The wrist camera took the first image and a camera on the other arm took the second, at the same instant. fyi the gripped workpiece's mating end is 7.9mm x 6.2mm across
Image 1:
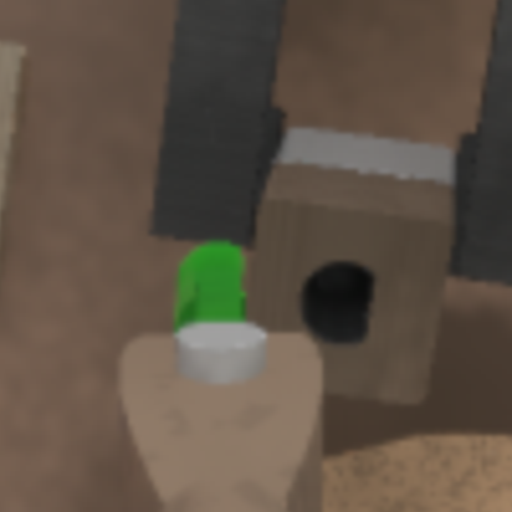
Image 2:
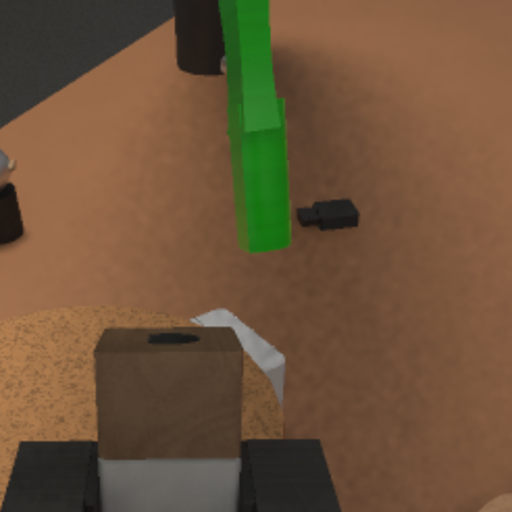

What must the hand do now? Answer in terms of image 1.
Swing the gripped workpiece's back end 6° left and 4° away from the camera, pivoting on its tip. Twist it 7° clockwise, as seen from its back end. Move the gripped workpiece 12 mm right and 3 mm away from the camera. Then slide it straight in.
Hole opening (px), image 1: (343, 304)
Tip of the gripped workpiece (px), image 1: (218, 282)
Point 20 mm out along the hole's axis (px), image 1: (330, 375)
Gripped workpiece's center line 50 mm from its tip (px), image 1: (222, 477)
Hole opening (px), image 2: (168, 338)
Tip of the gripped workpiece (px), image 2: (260, 248)
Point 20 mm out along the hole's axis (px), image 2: (167, 184)
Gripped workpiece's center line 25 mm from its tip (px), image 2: (245, 21)
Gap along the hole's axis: 12 mm
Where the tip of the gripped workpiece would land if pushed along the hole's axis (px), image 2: (257, 343)
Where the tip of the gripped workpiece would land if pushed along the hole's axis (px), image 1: (232, 243)
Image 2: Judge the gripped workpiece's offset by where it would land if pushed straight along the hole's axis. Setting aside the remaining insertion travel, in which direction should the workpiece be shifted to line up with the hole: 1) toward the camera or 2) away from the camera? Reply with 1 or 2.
2
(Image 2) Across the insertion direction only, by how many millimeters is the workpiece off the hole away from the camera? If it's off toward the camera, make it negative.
-4 mm
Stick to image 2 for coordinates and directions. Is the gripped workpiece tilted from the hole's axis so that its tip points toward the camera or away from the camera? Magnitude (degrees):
Away, 4°
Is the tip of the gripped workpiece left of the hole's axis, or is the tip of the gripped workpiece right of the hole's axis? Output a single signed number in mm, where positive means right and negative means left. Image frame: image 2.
12
